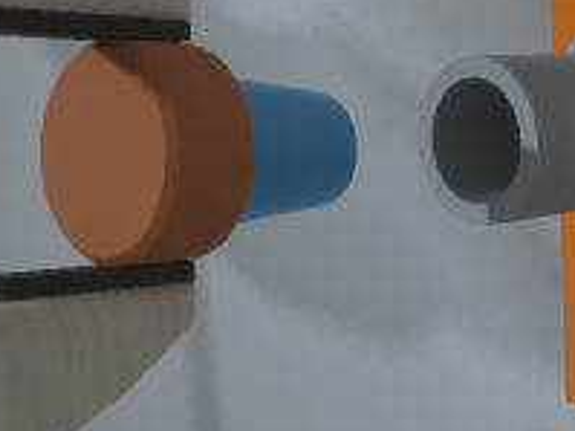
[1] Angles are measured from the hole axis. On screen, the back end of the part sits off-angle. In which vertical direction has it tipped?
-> Up
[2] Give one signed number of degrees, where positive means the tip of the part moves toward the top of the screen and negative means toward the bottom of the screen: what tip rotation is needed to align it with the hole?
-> 3
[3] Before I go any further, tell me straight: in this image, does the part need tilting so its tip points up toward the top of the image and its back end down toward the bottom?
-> Yes
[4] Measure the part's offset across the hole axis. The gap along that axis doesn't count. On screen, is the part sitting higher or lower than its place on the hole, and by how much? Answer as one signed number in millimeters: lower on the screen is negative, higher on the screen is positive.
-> +0.7 mm
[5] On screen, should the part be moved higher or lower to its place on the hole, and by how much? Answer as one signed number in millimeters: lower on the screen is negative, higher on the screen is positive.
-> -0.7 mm
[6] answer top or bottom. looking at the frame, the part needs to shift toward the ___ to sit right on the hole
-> bottom
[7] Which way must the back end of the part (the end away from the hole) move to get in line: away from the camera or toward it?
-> Away from the camera
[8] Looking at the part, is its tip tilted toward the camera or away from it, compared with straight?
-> away
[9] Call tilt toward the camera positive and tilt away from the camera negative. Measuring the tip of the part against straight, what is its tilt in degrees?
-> -10°
